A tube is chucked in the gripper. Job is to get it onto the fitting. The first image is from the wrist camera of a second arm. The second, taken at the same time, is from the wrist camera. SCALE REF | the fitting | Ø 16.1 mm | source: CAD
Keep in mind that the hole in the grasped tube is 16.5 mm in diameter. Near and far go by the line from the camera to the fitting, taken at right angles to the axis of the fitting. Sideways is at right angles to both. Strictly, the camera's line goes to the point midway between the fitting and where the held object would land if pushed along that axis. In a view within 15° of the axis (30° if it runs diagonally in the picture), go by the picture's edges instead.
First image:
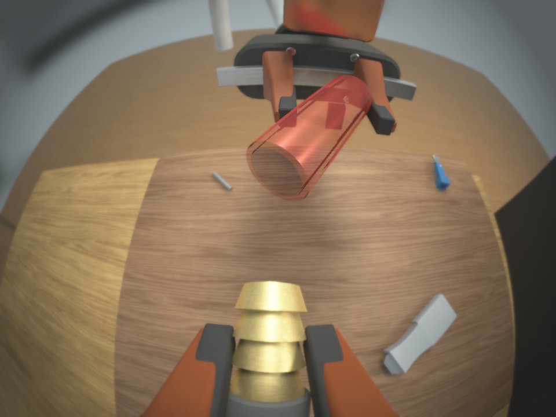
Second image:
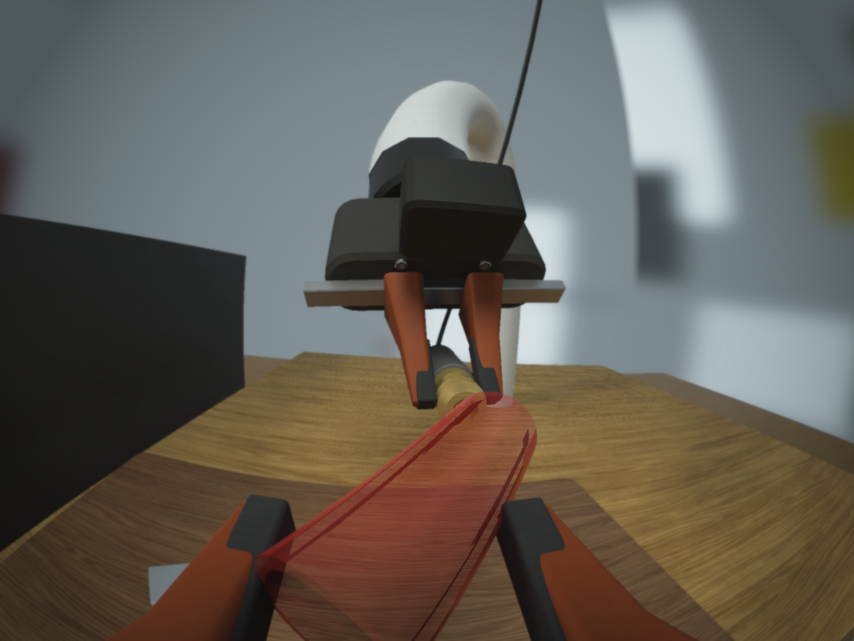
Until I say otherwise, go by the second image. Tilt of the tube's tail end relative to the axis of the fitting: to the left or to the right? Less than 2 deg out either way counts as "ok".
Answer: Left

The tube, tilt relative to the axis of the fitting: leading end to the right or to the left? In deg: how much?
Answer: 28.5 deg right

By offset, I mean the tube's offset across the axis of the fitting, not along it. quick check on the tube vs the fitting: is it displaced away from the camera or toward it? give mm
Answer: toward the camera, 3.8 mm

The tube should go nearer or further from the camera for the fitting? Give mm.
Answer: Further, 3.8 mm.
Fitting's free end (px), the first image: (271, 286)
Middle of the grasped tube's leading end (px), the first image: (275, 173)
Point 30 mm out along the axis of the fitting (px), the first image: (277, 178)
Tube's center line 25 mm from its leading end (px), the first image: (319, 127)
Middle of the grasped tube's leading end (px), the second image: (492, 433)
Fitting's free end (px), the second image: (465, 411)
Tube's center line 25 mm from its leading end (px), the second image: (445, 495)
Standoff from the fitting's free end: 27.9 mm
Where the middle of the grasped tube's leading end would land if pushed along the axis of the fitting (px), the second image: (467, 396)
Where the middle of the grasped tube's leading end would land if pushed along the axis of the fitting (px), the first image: (269, 283)

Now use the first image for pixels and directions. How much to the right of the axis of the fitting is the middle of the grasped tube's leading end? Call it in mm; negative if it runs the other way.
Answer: -0.5
